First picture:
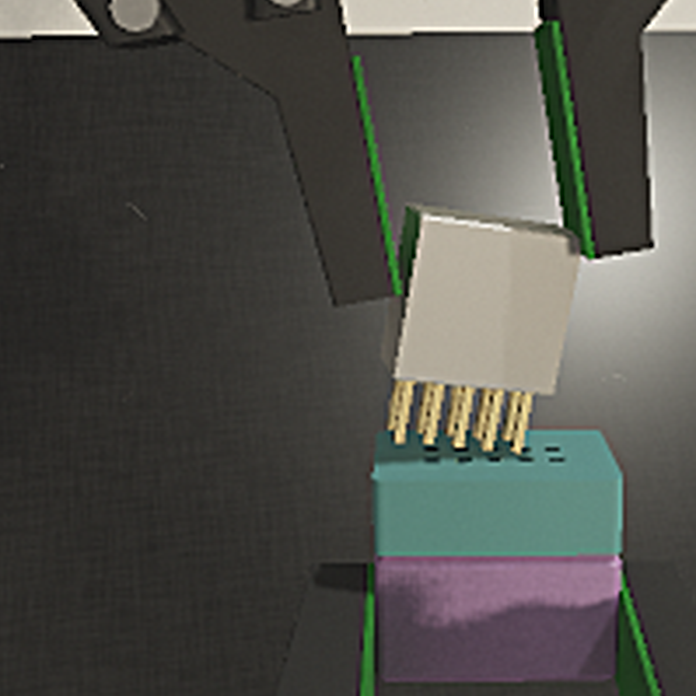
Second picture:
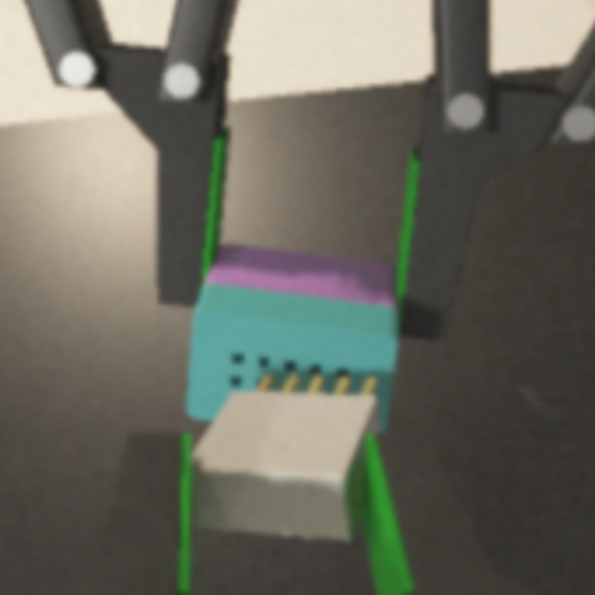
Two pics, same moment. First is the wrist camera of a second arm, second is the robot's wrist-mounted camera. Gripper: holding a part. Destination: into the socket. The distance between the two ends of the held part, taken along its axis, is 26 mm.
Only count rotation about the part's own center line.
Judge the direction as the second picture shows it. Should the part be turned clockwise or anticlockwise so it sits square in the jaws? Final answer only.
clockwise
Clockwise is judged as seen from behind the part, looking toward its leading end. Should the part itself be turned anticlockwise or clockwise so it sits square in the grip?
clockwise
